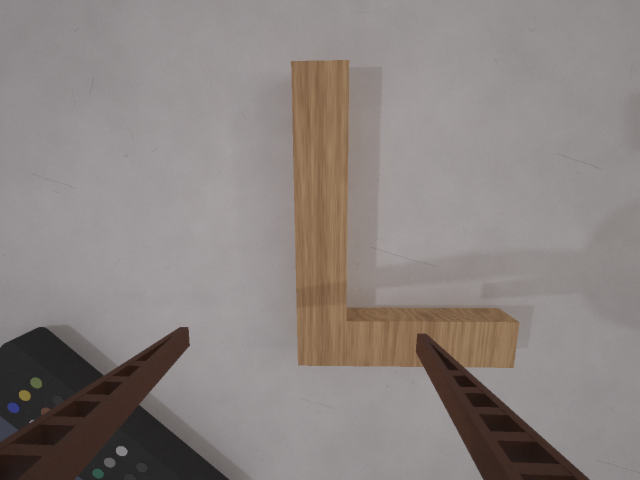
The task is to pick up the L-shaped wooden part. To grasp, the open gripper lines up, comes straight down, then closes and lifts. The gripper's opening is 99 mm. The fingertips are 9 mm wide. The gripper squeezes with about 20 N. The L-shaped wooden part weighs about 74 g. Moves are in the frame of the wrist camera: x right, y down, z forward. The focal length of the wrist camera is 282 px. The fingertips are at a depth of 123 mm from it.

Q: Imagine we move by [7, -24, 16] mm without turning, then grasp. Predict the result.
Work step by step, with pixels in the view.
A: Open fingertips: [218, 276] and [419, 281]
Their height above the table: 29 mm
Way in: clear.
Between the pads: nothing. They close 11 mm short of it.
Answer: The fingers miss it, and close on air.
